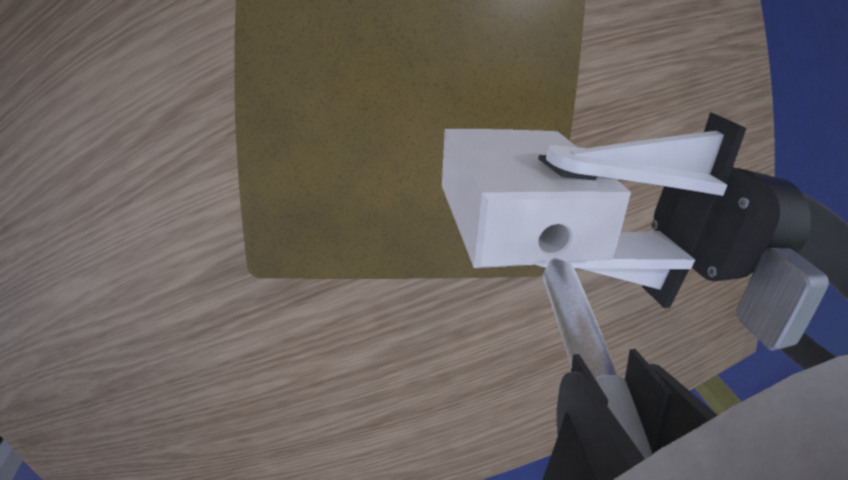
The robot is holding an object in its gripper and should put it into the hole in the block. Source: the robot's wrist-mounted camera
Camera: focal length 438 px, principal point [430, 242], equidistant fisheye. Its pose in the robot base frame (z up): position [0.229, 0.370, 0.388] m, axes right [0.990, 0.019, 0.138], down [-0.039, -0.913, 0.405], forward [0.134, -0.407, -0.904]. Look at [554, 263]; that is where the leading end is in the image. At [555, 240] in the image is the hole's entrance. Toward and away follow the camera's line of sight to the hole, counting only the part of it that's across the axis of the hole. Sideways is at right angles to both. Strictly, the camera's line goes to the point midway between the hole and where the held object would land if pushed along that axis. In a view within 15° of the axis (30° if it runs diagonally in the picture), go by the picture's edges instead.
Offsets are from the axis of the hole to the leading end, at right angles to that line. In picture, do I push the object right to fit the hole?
Yes

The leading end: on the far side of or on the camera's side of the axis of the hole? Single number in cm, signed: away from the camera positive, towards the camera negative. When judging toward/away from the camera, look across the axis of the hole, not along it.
0.5

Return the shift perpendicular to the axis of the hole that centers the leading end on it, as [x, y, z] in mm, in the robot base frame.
[0.2, 6.5, 0.9]

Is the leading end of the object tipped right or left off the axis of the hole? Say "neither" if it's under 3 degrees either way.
Right

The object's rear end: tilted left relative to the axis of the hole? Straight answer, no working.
Yes

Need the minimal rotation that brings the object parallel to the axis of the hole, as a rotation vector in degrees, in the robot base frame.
[-1, 8, 1]

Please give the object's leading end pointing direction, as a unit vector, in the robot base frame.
[0.13, 0.16, -0.98]

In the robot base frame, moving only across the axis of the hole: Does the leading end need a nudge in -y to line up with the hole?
No

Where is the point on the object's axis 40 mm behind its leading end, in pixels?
[589, 356]

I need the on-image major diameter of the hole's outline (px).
34 px

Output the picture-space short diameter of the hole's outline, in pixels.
26 px

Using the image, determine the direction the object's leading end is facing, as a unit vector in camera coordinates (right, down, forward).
[0.00, -0.54, 0.84]

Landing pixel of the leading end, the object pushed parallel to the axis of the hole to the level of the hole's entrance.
[550, 257]

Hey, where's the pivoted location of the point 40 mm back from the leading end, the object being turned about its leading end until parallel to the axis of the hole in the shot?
[609, 351]
